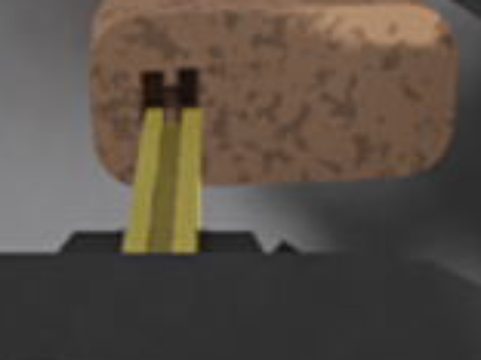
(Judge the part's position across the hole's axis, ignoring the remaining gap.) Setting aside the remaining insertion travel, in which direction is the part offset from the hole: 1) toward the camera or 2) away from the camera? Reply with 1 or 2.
2

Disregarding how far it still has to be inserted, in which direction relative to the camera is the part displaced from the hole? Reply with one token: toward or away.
away

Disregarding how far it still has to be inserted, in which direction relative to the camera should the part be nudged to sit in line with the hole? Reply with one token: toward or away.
toward

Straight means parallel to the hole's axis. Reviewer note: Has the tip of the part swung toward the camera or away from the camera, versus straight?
The tip has swung 1.8° toward the camera.

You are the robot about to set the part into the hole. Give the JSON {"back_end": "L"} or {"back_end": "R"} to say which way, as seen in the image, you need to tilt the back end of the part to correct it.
{"back_end": "R"}
